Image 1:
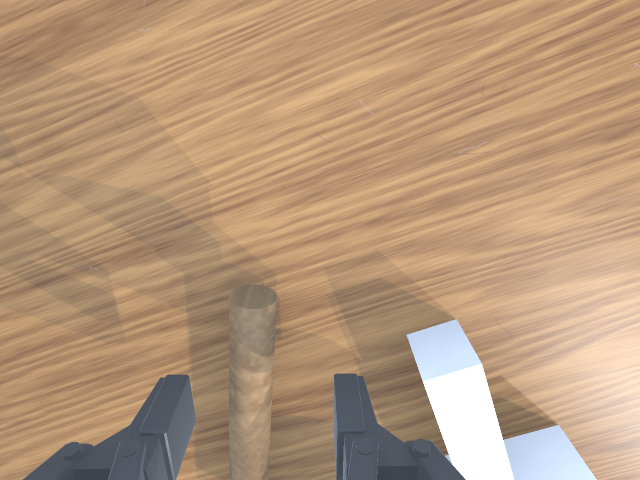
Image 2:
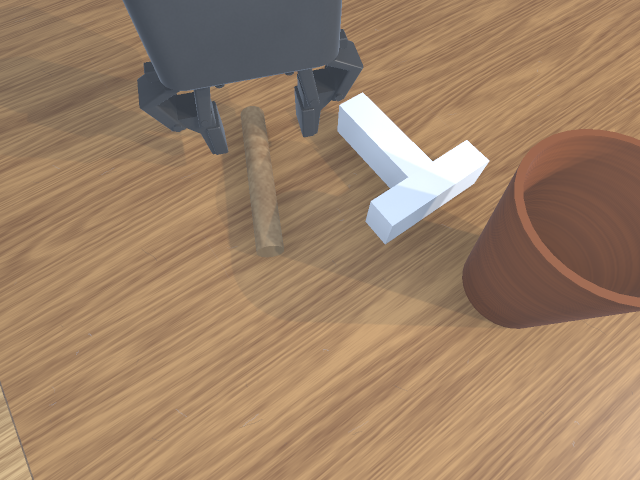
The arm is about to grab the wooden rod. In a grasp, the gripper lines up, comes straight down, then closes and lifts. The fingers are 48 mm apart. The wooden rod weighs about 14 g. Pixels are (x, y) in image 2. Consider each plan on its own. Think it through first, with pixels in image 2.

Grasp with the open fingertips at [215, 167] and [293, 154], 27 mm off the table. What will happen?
Way in: clear.
Between the pads: nothing. They close 11 mm short of it.
Answer: The fingers miss it, and close on air.

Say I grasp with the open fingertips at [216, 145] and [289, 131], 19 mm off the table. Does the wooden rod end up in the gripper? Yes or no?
Way in: clear.
Between the pads: nothing. They close 3 mm short of it.
Answer: No

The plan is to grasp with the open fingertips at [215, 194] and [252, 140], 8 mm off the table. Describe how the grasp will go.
Way in: a finger hits the wooden rod at [254, 133].
Answer: A finger hits the wooden rod on the way in.

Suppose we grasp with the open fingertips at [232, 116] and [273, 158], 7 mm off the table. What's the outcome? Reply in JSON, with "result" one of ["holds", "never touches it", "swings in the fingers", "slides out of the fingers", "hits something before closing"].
Way in: a finger hits the wooden rod at [260, 158].
Answer: {"result": "hits something before closing"}
